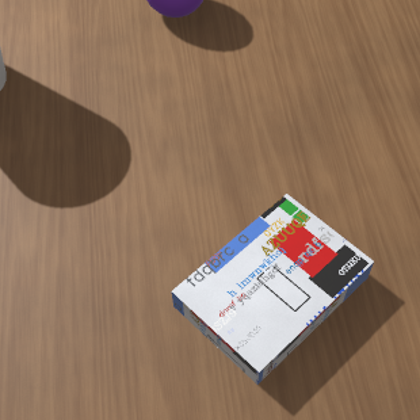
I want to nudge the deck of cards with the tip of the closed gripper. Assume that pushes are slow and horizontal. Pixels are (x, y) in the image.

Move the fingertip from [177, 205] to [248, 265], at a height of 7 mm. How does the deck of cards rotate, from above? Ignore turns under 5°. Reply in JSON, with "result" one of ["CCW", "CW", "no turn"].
{"result": "no turn"}
